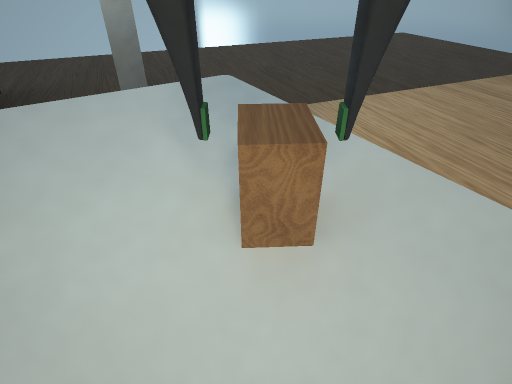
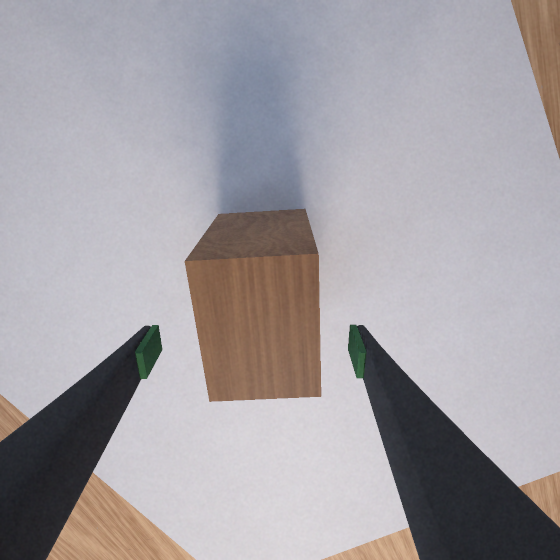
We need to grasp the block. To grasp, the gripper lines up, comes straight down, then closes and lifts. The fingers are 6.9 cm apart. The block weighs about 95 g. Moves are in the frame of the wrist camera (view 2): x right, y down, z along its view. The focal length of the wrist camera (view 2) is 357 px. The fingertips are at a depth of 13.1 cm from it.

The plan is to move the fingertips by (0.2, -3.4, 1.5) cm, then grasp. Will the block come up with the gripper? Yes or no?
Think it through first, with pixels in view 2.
Open fingertips: (176, 248) and (345, 247)
Their height above the table: 3.2 cm
Way in: clear.
The fingers overlap it by 3.4 cm from their tips.
Width at the pads: 4.2 cm
Once gripped, the pads press on it head-on.
Weight: about 95 g
Center of mass: (263, 293), 2.0 cm horizontally from the middle of where it's gripped
The pads can hold that.
Answer: Yes

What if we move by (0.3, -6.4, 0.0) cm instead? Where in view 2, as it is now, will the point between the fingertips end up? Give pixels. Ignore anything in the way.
(262, 161)

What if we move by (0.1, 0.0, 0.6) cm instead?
(258, 334)

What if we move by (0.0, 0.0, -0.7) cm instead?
(253, 340)

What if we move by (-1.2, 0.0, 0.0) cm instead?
(222, 336)
